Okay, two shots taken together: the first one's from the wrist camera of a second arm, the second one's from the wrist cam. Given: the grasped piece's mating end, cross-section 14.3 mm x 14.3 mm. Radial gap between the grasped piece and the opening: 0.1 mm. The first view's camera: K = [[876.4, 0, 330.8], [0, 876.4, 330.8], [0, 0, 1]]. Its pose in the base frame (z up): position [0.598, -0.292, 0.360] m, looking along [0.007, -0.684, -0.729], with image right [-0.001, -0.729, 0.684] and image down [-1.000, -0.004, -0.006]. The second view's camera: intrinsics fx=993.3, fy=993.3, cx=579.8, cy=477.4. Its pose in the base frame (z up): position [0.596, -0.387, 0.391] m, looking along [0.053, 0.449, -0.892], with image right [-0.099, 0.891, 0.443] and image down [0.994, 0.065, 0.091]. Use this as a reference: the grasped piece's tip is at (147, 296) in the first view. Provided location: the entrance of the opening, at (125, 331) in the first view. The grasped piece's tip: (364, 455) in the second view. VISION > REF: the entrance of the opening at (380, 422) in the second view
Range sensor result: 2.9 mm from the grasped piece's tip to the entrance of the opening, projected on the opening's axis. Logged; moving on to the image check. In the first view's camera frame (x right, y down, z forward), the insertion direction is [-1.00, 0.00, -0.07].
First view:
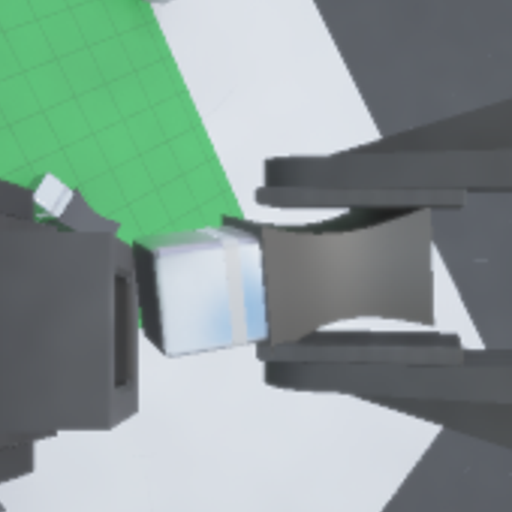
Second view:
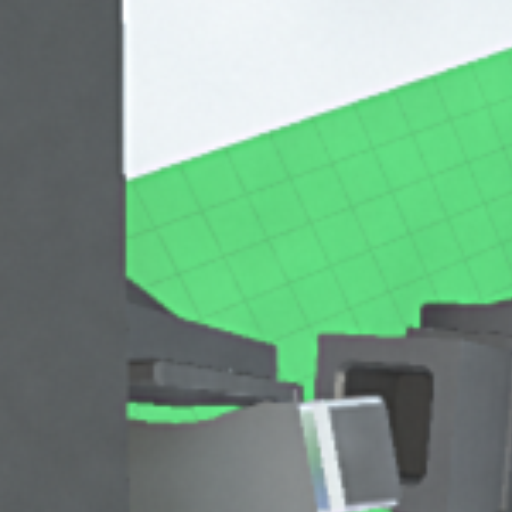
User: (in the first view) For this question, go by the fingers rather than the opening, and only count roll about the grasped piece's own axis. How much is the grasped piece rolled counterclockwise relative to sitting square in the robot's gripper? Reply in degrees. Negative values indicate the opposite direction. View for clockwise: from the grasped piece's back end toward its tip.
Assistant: 6

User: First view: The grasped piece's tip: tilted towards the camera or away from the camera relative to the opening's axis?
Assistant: Towards

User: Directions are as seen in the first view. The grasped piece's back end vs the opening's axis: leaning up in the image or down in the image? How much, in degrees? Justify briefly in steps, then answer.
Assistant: Tip at (147, 296)
30 mm back along its center line: (353, 266)
If it were straight, that would be at (374, 296)
The difference has a component of 33.1 px up in the image
At about 7.19 px/mm, that's 33.1 / 7.19 = 4.6 mm
Its back end leans asin(4.6 / 30) = 9° that way, so its tip points down in the image
Answer: Up, 9 deg

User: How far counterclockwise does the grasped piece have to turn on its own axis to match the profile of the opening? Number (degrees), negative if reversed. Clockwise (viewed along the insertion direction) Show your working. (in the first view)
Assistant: Across its tip, its midline runs from (141, 244) to (153, 346)
Matched to the opening, that would run from (139, 244) to (156, 347)
So it's rolled about 14° counterclockwise
Answer: -14

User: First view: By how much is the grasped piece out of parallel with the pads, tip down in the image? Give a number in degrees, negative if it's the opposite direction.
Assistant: 7
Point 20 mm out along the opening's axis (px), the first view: (278, 331)
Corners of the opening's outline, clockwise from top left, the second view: (341, 365), (429, 372), (420, 481), (333, 470)
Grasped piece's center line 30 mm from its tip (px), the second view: (138, 486)
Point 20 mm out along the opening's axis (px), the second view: (278, 414)
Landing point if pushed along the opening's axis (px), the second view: (377, 455)
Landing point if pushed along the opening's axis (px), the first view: (125, 296)
